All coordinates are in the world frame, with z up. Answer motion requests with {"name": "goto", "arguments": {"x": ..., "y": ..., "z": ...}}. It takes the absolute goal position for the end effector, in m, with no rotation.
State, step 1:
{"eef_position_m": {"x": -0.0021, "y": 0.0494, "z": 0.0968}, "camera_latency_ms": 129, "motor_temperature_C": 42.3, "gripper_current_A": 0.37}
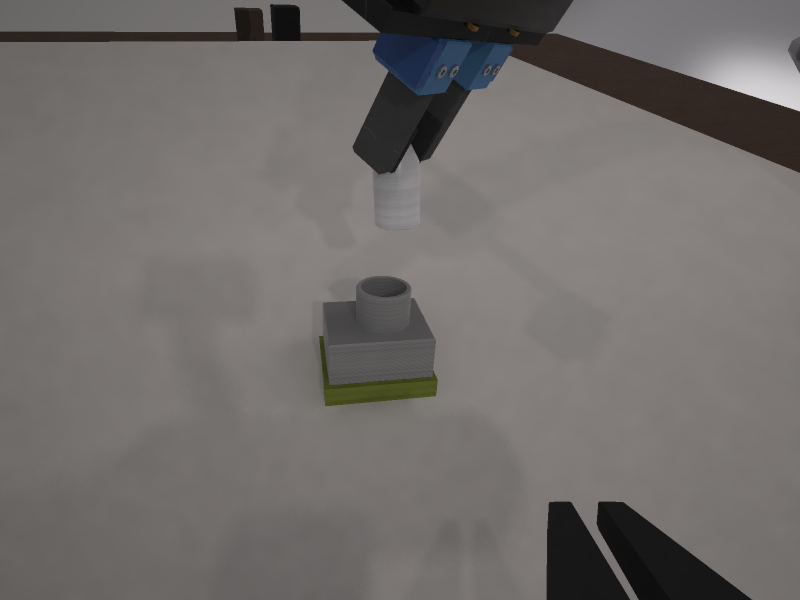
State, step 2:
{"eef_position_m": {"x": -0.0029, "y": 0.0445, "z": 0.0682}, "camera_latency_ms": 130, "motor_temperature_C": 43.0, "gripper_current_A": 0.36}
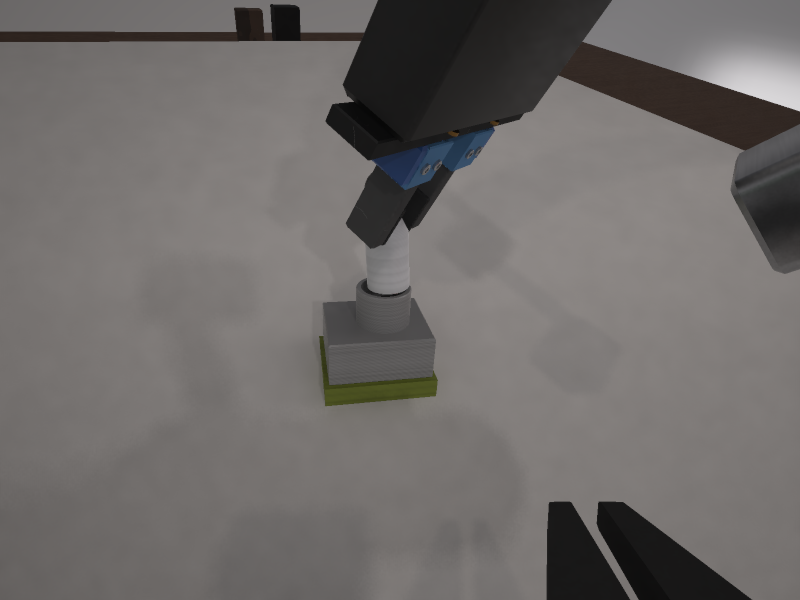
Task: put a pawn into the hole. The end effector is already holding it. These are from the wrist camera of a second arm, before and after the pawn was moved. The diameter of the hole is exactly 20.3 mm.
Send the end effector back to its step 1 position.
{"name": "goto", "arguments": {"x": -0.0021, "y": 0.0494, "z": 0.0968}}
